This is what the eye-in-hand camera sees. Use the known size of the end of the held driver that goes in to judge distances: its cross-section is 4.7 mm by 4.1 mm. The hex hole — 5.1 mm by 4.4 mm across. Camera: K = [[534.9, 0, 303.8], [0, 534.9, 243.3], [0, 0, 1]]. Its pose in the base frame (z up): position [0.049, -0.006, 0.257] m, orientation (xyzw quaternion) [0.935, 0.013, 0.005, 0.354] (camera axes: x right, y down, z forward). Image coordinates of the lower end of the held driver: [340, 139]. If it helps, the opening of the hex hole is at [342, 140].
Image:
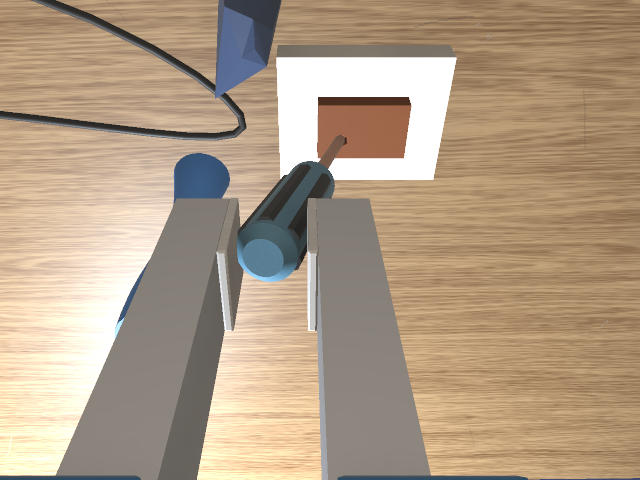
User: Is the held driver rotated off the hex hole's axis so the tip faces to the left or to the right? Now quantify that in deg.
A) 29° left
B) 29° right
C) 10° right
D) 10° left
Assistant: C
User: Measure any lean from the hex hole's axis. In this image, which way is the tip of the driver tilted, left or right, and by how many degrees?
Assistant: Right, 10 degrees
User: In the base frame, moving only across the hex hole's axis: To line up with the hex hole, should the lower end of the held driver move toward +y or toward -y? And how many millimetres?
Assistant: 5 mm -y
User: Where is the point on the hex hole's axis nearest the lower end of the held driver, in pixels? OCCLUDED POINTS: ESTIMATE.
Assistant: [343, 148]
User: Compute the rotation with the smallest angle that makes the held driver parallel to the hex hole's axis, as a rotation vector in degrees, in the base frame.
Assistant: [16, 13, 0]
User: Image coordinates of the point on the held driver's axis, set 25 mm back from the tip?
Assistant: [330, 154]
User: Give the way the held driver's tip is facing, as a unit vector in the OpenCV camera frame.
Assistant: [0.22, -0.41, 0.88]
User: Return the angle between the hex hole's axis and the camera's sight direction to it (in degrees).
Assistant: 31
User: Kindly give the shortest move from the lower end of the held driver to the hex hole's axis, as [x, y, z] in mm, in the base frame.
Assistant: [1.6, -4.5, 0.0]
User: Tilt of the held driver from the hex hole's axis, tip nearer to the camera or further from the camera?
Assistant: Further
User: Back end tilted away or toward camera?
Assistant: toward
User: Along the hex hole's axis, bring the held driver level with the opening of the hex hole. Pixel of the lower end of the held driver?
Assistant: [339, 131]
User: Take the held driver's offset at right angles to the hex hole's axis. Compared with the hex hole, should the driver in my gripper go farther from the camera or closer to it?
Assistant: It should go farther from the camera.
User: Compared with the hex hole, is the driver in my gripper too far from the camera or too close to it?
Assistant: It's too close to the camera.
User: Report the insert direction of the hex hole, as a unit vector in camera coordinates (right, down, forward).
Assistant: [0.00, -0.66, 0.75]
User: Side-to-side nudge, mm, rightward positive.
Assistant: 1 mm
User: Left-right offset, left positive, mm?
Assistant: 1 mm
